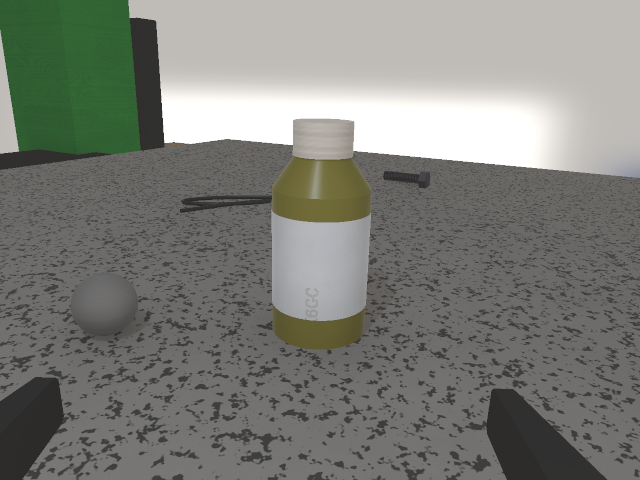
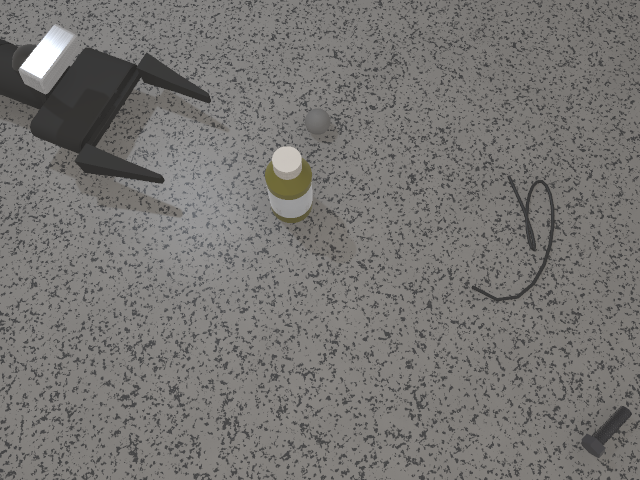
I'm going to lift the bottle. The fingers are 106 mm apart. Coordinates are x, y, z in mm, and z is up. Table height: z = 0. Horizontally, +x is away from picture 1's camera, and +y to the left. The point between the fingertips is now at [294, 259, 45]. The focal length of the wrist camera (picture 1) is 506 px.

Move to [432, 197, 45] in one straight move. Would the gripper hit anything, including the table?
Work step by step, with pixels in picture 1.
Path of the gripper's tip: [275, 403] to [418, 240]
Height above the table: 45 mm to 45 mm
After 121 mm, a finger hits the bottle at [286, 265].
Answer: Yes.

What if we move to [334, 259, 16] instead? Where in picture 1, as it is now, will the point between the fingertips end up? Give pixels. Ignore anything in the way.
[285, 403]

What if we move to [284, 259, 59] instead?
[271, 374]

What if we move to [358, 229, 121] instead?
[381, 81]

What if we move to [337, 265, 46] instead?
[267, 319]

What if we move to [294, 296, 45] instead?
[124, 399]

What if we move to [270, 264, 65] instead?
[235, 388]

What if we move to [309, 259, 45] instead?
[279, 369]
